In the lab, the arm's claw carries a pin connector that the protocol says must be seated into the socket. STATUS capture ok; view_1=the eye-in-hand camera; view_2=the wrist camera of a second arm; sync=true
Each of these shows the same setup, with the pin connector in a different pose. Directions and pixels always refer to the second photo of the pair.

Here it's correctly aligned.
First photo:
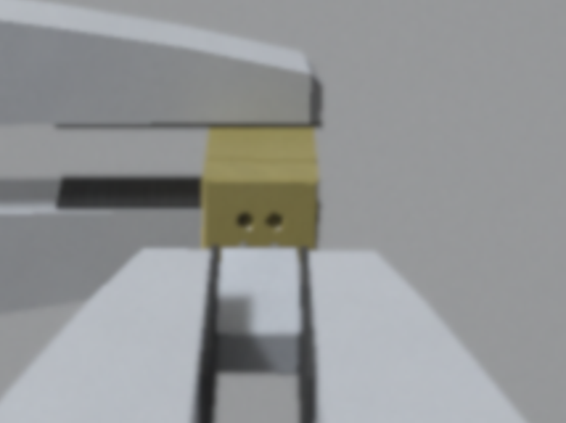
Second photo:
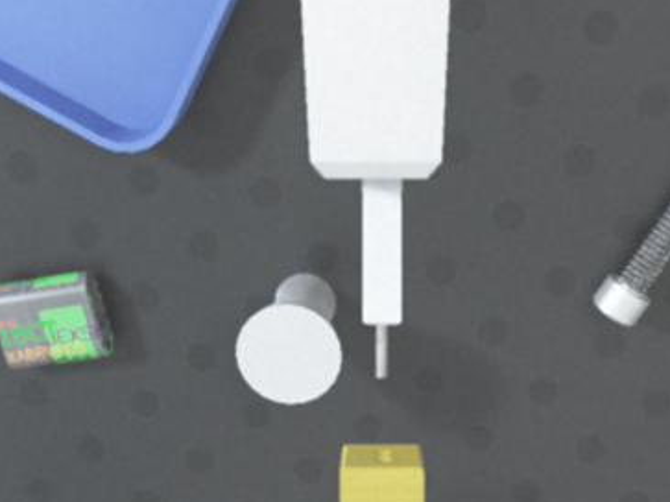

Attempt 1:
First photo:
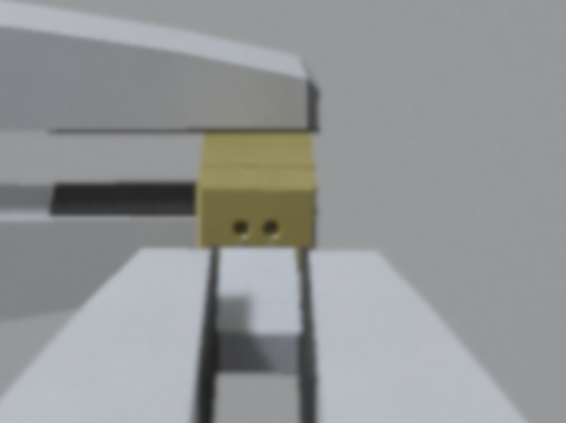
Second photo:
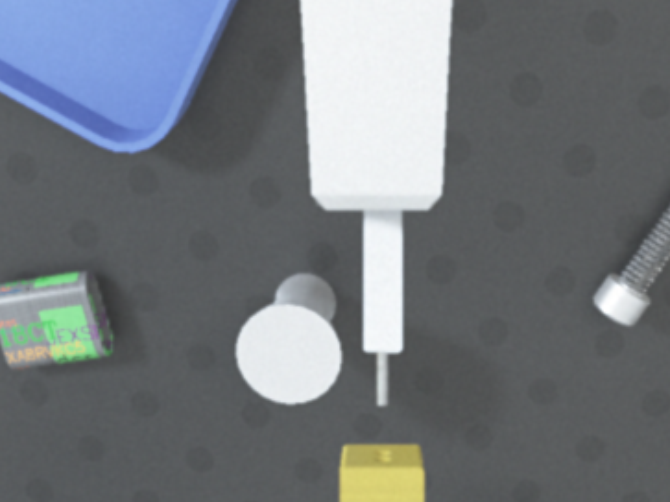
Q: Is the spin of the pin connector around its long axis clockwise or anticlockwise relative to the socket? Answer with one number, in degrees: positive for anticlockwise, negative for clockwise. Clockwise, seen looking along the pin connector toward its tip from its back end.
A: 0
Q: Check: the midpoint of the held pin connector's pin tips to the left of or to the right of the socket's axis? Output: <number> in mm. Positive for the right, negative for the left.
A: +0.1
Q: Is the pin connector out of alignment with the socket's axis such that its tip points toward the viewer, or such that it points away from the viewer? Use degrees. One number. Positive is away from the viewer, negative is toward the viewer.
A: 0
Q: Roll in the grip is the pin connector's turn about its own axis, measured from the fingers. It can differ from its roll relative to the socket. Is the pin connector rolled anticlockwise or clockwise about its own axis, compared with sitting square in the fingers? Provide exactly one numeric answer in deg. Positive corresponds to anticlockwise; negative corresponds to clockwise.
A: 0

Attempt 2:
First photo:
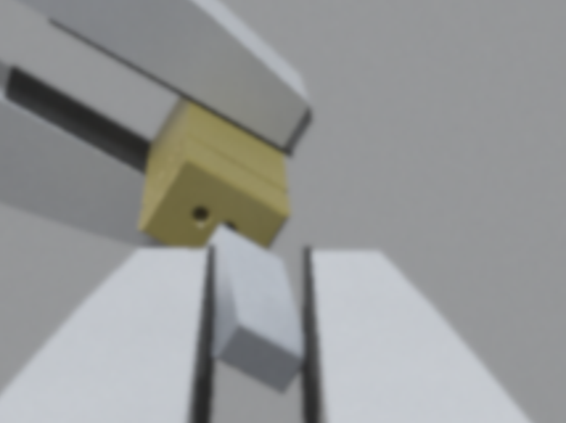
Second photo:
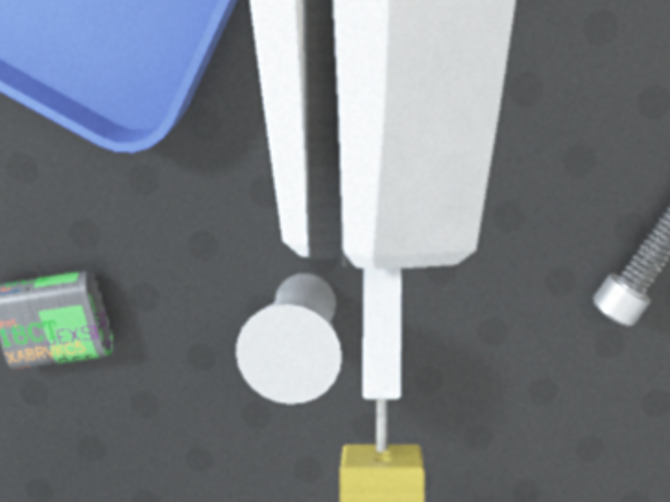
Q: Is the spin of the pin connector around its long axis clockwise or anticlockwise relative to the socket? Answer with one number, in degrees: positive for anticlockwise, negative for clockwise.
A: -1
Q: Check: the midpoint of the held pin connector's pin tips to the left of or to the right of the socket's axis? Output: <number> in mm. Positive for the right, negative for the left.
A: 0.0
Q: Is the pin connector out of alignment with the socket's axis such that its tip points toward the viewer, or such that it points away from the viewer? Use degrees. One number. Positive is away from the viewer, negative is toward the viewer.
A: -5
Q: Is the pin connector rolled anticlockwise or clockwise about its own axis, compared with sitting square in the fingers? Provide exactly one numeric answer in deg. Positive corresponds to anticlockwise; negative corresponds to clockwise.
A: -32

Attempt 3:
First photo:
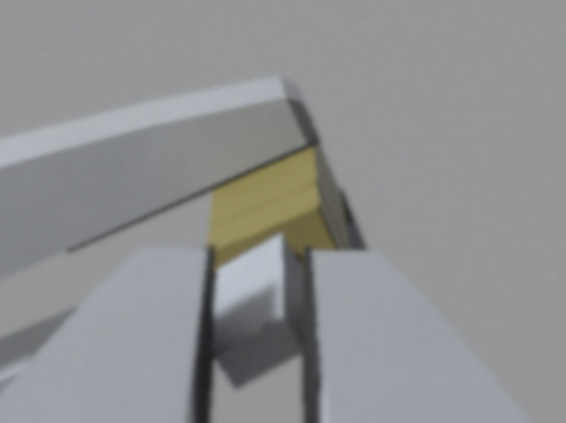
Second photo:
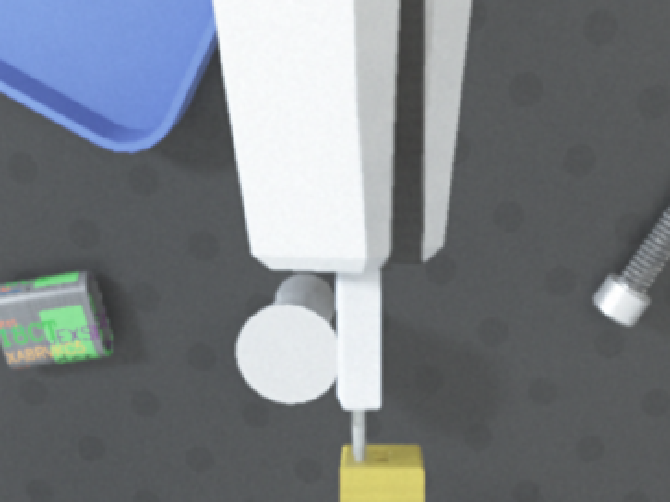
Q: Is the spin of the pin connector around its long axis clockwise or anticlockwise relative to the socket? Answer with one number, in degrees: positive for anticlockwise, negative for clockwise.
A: +7
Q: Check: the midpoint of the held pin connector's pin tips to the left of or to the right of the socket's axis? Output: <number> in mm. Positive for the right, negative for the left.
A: -3.0
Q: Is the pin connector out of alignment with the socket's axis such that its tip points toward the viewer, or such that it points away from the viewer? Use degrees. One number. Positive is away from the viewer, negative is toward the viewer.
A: 0
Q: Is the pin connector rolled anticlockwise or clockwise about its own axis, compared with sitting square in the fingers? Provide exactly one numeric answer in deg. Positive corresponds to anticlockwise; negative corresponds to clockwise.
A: +31

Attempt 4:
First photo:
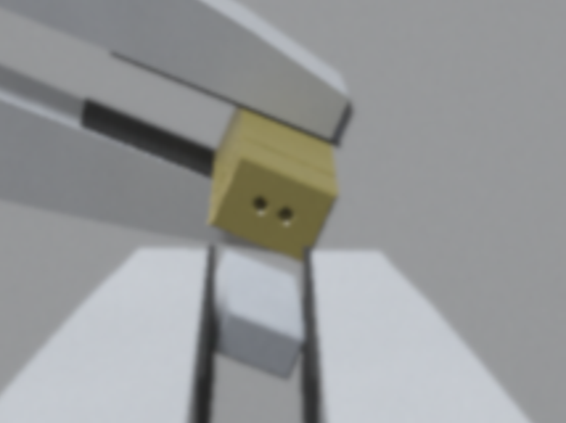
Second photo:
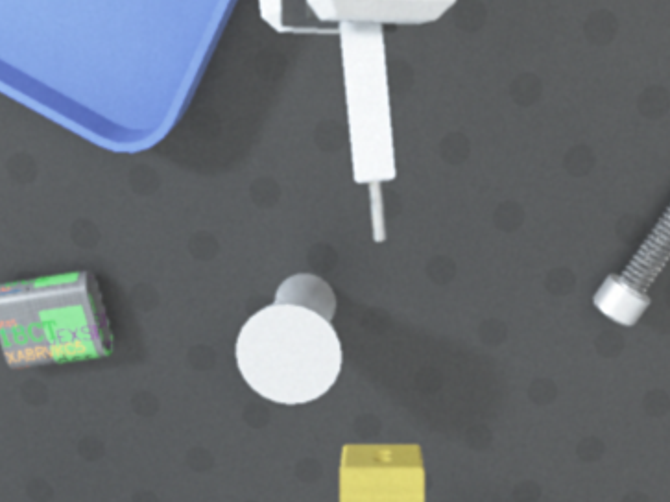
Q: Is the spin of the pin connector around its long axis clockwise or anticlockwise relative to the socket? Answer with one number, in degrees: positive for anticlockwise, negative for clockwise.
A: +1
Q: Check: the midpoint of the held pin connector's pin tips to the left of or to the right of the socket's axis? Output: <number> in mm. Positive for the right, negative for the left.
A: -0.2
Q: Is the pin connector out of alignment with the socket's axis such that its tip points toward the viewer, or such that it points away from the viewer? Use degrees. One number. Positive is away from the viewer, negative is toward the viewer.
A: 0
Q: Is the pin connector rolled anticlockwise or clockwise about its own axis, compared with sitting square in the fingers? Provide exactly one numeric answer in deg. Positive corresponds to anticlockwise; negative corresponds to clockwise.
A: -21
